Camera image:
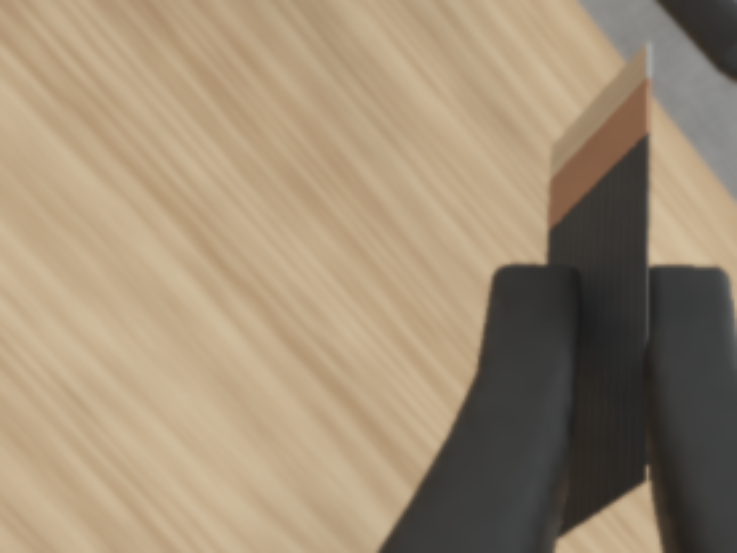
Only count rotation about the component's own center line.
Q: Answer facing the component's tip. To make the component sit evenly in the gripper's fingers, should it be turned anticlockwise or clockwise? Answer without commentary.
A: clockwise
